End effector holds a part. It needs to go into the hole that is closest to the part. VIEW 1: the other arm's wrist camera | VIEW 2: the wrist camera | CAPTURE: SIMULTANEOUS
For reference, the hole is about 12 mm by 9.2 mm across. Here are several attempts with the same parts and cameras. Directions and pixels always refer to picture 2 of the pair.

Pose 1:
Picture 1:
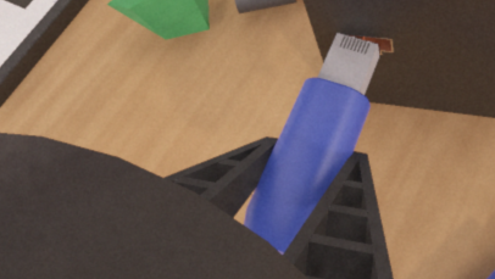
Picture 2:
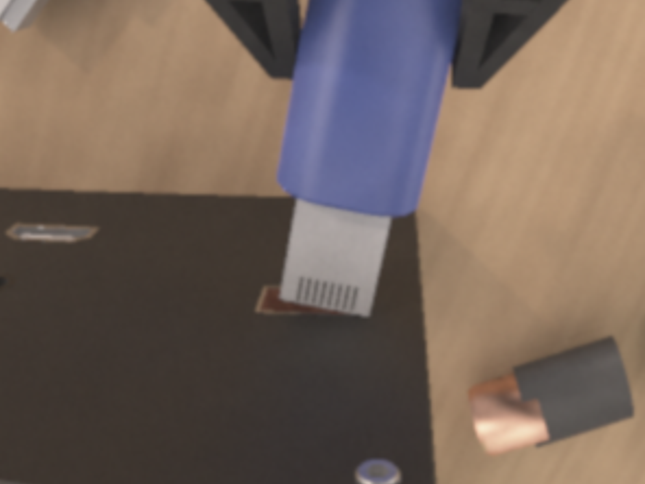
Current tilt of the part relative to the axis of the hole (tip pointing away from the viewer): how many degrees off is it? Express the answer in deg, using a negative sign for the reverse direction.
+1
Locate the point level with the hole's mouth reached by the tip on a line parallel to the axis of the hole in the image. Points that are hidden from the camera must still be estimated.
(326, 305)
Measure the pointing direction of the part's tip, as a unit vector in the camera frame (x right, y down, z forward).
[-0.19, 0.93, 0.30]
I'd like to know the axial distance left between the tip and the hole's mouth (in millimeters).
1.2

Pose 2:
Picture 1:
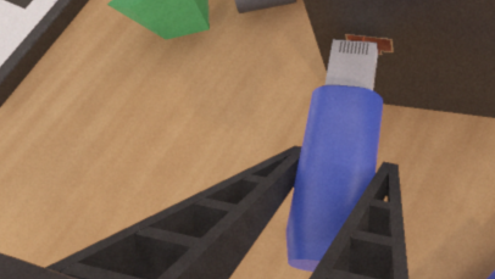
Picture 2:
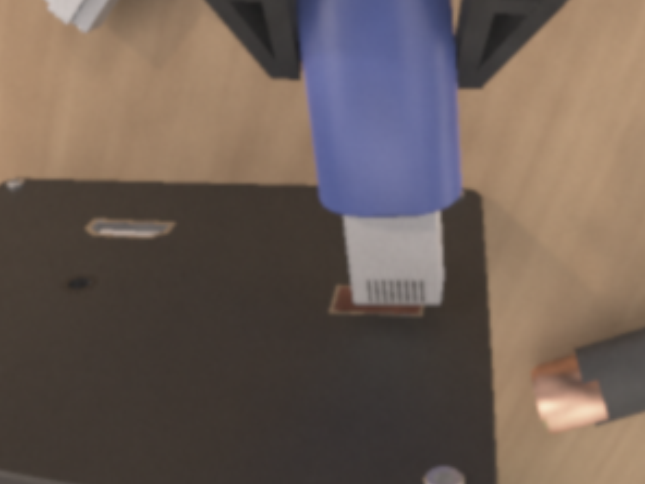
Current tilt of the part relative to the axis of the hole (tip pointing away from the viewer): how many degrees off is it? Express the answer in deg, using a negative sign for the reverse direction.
+4
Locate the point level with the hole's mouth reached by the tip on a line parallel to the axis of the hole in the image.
(399, 308)
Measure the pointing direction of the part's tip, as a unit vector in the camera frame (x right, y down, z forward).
[0.09, 0.91, 0.41]
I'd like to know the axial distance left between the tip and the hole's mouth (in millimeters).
2.8

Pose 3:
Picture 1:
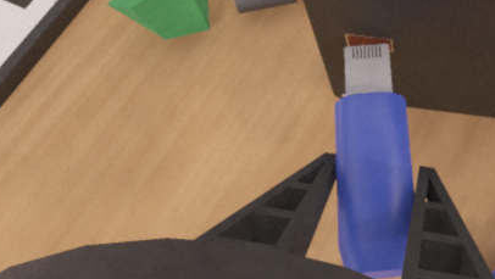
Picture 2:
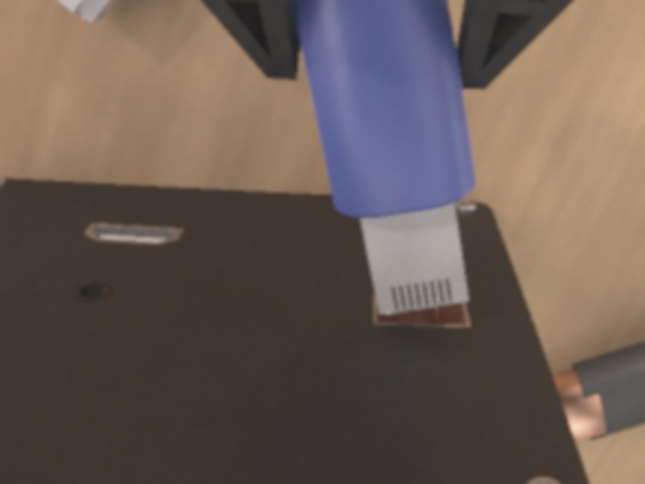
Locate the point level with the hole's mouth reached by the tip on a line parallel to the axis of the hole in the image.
(421, 317)
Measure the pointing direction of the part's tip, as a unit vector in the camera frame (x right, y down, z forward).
[0.18, 0.93, 0.32]
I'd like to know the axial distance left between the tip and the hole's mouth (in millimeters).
3.1

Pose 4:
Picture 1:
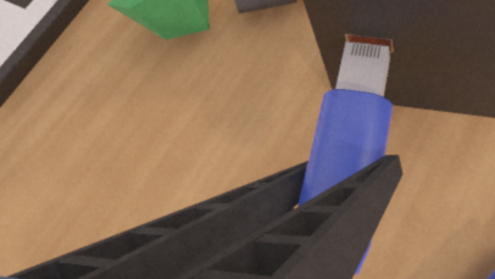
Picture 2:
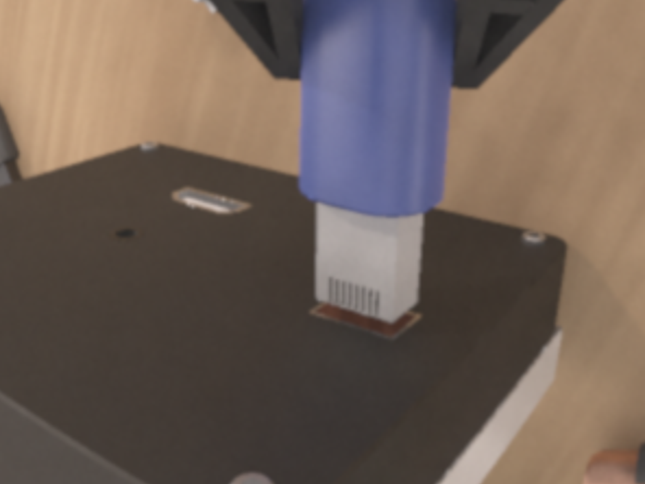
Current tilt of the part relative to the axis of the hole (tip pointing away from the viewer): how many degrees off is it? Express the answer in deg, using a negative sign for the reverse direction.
0
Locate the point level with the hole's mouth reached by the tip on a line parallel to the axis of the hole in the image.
(365, 314)
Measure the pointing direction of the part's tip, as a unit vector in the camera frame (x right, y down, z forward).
[-0.04, 0.95, 0.30]
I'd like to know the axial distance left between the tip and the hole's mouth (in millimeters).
1.8

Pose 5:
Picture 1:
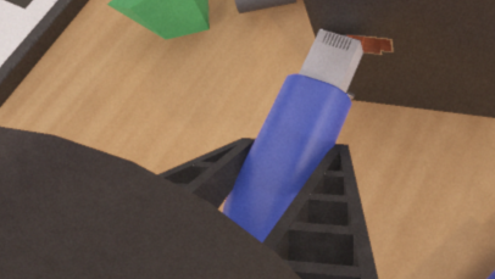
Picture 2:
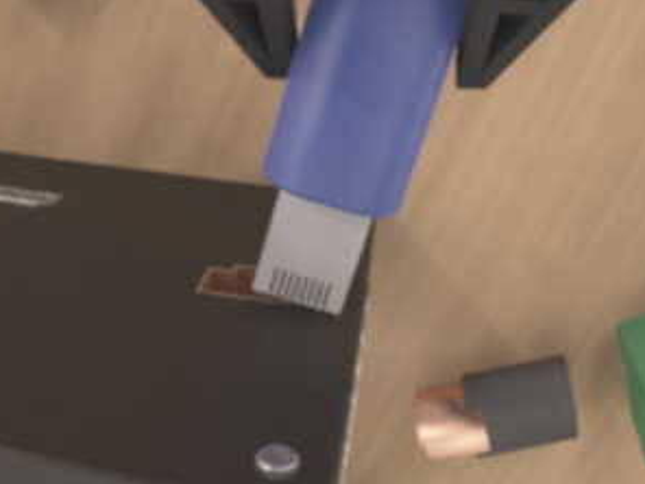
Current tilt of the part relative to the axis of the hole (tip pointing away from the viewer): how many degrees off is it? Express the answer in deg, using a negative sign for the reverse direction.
+1
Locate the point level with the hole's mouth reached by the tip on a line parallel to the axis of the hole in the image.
(297, 300)
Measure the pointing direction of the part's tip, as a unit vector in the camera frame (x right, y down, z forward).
[-0.30, 0.91, 0.29]
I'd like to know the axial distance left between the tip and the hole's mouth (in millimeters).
1.3

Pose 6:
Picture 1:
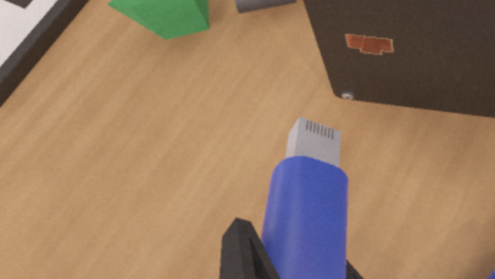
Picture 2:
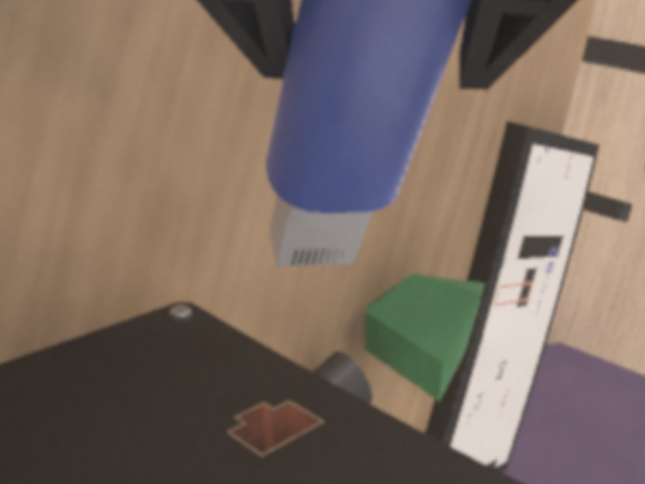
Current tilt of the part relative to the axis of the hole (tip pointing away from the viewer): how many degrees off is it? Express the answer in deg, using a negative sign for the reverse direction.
+26
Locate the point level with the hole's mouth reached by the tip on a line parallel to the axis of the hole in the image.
(306, 391)
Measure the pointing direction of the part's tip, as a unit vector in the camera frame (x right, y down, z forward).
[-0.23, 0.71, 0.67]
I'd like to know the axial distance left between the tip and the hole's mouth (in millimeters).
25.2
